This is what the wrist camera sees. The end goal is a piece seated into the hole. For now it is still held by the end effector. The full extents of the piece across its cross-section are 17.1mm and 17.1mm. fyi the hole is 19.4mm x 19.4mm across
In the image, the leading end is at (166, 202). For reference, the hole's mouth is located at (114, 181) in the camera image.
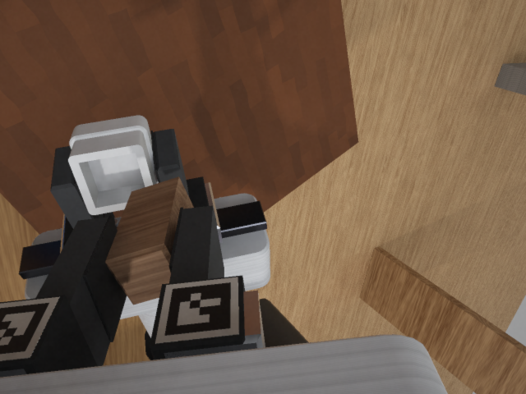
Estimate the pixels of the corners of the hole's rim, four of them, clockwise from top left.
(78, 162), (135, 152), (148, 198), (95, 208)
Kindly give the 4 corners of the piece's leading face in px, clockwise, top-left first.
(136, 191), (177, 178), (194, 213), (155, 225)
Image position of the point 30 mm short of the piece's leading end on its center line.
(152, 258)
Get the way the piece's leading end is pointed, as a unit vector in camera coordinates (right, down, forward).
[-0.06, -0.52, 0.85]
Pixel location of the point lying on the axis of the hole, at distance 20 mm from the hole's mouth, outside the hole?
(110, 212)
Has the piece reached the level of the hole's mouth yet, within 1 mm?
no
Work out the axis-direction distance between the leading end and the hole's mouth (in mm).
13.5 mm
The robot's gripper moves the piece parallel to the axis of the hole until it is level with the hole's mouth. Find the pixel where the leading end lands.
(165, 182)
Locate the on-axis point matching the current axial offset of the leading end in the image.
(112, 201)
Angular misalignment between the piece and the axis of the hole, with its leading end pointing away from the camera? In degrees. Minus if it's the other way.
1
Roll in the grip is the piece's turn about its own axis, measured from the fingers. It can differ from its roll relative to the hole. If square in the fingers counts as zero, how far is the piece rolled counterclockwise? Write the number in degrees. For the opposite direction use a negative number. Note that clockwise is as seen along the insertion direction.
12
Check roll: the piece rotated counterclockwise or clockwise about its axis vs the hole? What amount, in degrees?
counterclockwise, 12°
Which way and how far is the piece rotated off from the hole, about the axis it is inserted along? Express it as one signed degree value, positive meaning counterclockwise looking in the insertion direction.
+12°
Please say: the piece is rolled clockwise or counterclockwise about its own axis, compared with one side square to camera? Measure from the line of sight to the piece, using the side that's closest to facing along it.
counterclockwise
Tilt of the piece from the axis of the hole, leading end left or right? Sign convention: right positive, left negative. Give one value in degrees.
9
